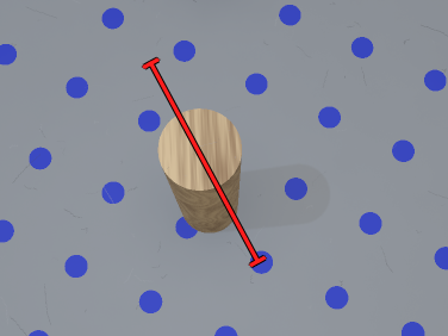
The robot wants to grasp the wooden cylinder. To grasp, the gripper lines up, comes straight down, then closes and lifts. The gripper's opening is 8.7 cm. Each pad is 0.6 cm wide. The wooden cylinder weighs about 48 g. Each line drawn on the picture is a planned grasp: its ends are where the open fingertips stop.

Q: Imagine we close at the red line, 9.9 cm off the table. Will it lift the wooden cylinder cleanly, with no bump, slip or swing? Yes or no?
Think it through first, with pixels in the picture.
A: Open fingertips: [150, 63] and [257, 261]
Way in: clear.
The fingers overlap it by 0.6 cm from their tips.
Width at the pads: 3.0 cm
Once gripped, the pads press on it head-on.
Weight: about 48 g
Center of mass: [205, 182], 0.1 cm horizontally from the middle of where it's gripped
The pads can hold that.
Answer: Yes
